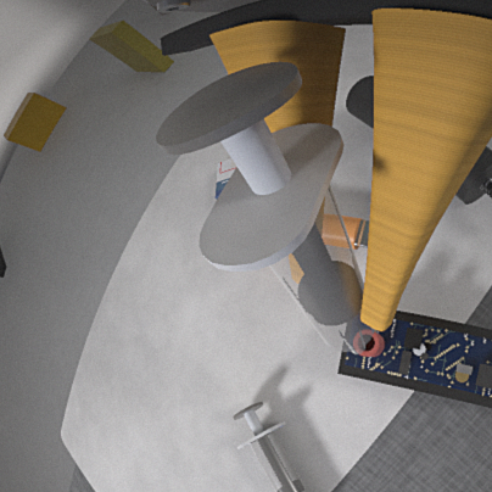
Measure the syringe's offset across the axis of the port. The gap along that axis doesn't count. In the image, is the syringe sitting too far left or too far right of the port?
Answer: Right
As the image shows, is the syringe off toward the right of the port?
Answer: Yes
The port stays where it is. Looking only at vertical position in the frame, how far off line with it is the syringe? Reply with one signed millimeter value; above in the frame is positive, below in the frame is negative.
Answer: -3 mm
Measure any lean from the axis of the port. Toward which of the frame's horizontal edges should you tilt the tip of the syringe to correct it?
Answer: Toward the top edge
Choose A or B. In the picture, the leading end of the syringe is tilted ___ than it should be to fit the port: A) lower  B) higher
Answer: A
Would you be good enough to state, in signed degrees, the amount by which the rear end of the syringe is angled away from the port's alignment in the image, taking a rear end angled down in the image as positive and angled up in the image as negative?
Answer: -19°
